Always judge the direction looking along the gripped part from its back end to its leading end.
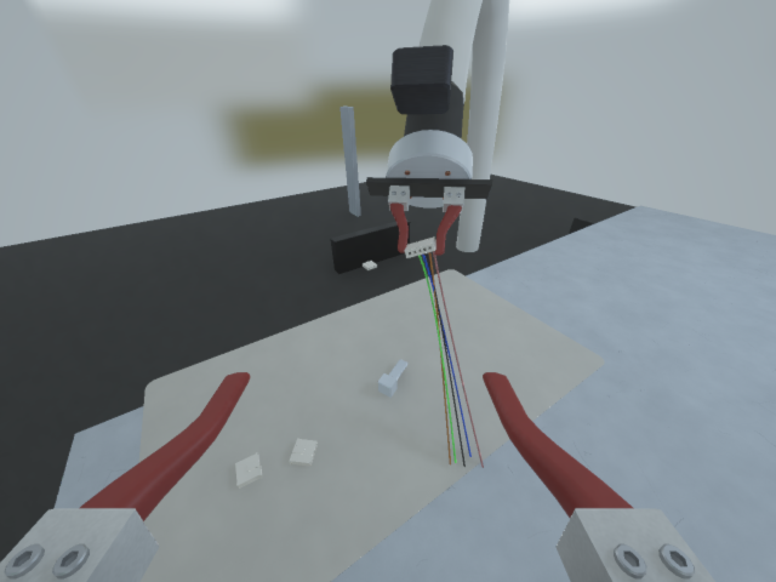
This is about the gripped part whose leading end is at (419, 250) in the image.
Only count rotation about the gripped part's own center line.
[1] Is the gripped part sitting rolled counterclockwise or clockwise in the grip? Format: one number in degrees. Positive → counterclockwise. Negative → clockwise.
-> -19
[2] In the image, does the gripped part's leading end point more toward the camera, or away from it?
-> toward
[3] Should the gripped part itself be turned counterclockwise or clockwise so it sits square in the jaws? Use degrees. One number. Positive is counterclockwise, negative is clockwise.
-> 19
